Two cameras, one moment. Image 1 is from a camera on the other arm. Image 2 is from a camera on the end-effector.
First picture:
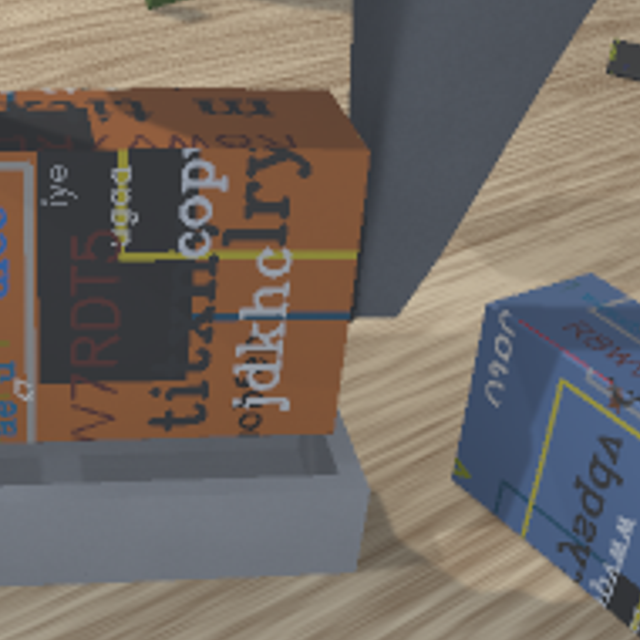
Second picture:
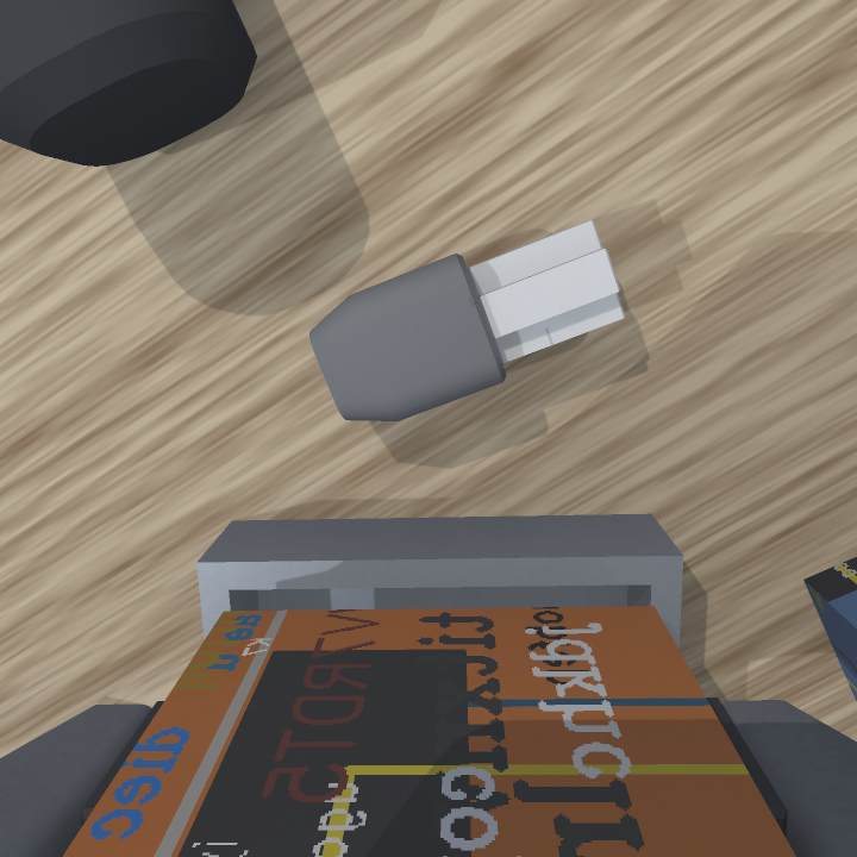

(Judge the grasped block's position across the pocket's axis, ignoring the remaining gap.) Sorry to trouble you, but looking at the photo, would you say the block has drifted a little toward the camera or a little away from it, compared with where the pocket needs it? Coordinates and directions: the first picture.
away
